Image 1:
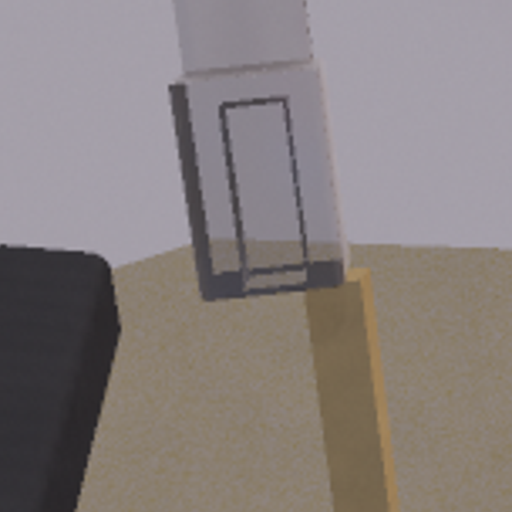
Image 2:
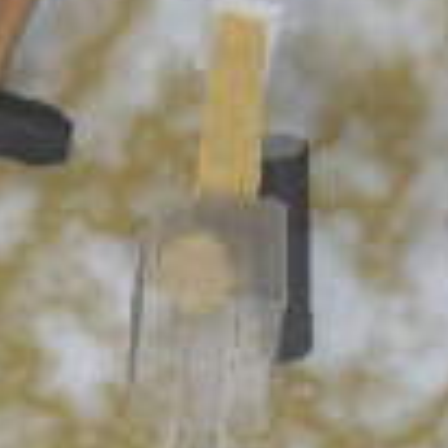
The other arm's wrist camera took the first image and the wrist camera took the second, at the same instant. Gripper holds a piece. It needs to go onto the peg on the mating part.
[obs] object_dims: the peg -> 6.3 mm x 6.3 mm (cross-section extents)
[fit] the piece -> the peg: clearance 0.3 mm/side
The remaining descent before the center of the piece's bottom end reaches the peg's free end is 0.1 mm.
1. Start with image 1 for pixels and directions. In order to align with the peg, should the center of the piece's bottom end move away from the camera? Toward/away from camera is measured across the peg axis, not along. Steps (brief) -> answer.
Image 1: leading end at [277, 279], peg at [336, 276]
Image 2: leading end at [211, 259], peg at [225, 202]
Let g be the gap along the axis, d the offset away from image 1's camera, and s the offset to the right in image 1
s ≈ -6.4 mm
In image 1 it looks 0.4 mm out along the axis: 0.98 g + 0.21 d = 0.4
In image 2 it looks -1.1 mm across the axis (right is positive): -1.0 d - 0.06 s = -1.1
Solving: g = 0.1 mm, d = 1.5 mm
Final answer: no
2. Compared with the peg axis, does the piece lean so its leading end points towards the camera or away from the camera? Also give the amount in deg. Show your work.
If it were straight, the piece would be seen about 78° from end-on
It's seen about 78° from end-on
Its tail end leans 78 - 78 = 0°
Final answer: 0°
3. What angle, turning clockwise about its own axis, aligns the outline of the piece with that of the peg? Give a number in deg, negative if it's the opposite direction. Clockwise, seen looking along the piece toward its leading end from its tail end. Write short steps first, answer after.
Across its leading end, its midline runs from [207, 287] to [347, 271]
Matched to the peg, that would run from [209, 284] to [346, 273]
So it's rolled about 8° counterclockwise
Final answer: +8
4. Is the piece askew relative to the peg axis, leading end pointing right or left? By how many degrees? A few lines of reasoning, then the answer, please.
Leading end at [277, 279]
20 mm back along its center line: [252, 95]
If it were straight, that would be at [252, 95]
The difference has a component of 0.0 px left
At about 9.47 px/mm, that's 0.0 / 9.47 = 0.0 mm
Its tail end leans asin(0.0 / 20) = 0° that way
Final answer: 0°
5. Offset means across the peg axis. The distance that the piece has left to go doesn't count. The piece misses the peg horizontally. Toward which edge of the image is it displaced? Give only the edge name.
left
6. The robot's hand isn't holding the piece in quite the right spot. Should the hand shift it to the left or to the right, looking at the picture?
It should shift it to the right.
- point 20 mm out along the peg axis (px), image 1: [313, 91]
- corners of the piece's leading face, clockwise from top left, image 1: [215, 272], [349, 257], [345, 286], [199, 303]
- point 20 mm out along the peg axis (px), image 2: [218, 291]
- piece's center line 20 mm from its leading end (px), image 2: [203, 351]
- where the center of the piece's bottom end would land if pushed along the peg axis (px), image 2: [211, 258]
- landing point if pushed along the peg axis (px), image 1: [278, 280]
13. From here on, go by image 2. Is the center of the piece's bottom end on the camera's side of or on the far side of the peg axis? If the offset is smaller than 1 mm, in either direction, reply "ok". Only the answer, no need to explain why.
far side
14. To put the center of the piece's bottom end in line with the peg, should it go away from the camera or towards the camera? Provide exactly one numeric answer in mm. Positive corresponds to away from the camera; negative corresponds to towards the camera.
-6.5
